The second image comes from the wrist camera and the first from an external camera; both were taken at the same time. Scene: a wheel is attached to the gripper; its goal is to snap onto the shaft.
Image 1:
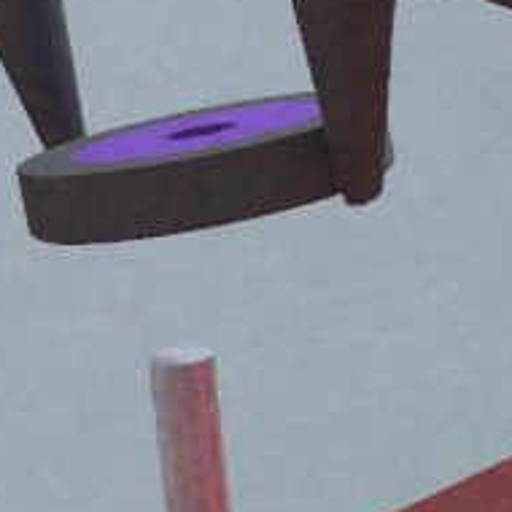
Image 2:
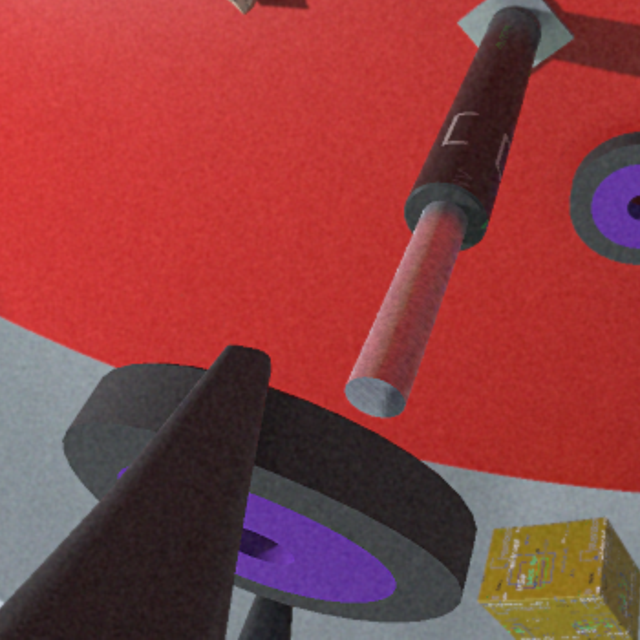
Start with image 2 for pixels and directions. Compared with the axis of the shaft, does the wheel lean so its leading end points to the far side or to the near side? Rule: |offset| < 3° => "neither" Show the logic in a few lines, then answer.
If it were straight, the wheel would be seen about 61° from end-on
It's seen about 68° from end-on
Its tail end leans 68 - 61 = 7° to the far side, so its leading end points to the near side
=> near side
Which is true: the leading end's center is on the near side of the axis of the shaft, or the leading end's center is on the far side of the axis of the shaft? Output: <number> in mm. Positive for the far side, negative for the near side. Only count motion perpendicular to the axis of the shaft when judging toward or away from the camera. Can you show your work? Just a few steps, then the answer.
Image 2: leading end at [277, 482], shaft at [374, 398]
Image 1: leading end at [213, 199], shaft at [181, 355]
Let g be the gap along the axis, d the offset away from image 2's camera, and s the offset to the right in image 2
s ≈ -7.5 mm
In image 2 it looks 16.1 mm out along the axis: 0.79 g + 0.61 d + 0.02 s = 16.1
In image 1 it looks 21.2 mm out along the axis: 0.97 g + 0.22 d - 0.13 s = 21.2
Solving: g = 21.0 mm, d = -0.5 mm
=> -0.5
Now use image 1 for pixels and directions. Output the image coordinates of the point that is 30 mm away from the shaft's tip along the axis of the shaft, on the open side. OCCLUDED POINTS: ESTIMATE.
[158, 148]
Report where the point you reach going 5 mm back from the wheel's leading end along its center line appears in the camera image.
[206, 164]
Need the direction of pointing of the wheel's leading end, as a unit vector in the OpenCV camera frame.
[0.19, 0.98, 0.11]
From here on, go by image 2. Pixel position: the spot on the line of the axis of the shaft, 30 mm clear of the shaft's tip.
[307, 560]
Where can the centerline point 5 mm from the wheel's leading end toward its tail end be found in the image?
[264, 513]
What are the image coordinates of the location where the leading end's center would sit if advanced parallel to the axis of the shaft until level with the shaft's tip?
[330, 375]
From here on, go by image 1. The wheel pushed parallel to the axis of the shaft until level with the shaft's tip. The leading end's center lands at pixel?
[228, 344]
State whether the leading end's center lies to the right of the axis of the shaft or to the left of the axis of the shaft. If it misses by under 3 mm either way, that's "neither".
right
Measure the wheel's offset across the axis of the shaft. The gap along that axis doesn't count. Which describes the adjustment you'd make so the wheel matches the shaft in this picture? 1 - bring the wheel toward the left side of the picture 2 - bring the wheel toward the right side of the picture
1
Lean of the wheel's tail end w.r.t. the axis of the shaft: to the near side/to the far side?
far side
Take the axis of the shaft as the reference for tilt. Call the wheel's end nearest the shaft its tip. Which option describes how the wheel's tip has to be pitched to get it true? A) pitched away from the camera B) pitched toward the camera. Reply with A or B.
A
